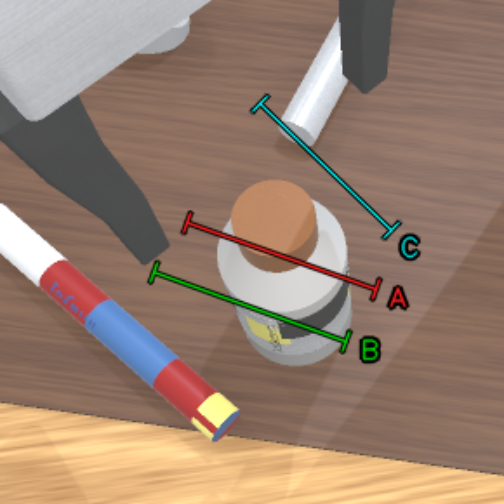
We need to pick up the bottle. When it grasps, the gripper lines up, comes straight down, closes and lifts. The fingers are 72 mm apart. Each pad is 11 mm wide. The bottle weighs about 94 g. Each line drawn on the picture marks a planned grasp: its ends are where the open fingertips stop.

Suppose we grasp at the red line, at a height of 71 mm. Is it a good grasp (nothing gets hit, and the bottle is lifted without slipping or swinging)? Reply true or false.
true
